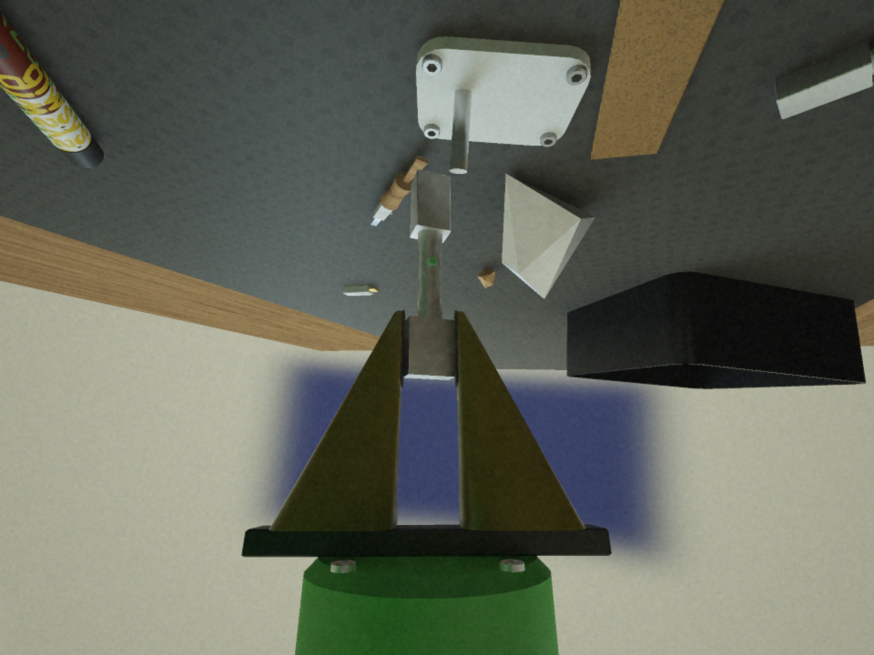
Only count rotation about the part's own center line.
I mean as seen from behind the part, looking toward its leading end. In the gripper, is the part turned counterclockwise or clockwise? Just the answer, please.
Clockwise

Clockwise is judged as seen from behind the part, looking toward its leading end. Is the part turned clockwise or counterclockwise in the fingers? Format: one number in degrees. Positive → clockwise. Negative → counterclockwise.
17

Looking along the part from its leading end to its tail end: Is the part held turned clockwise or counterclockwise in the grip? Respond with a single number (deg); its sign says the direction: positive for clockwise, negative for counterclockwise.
-17

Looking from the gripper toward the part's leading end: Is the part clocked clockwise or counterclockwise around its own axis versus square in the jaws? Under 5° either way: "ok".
Clockwise
